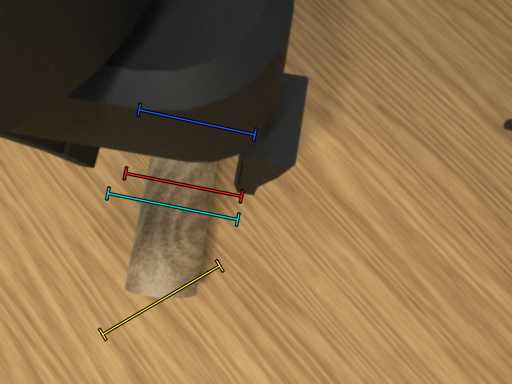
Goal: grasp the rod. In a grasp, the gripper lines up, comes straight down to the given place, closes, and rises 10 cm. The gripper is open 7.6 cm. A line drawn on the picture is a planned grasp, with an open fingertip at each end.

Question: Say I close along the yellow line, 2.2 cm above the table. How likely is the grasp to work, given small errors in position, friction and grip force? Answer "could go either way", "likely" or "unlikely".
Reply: unlikely
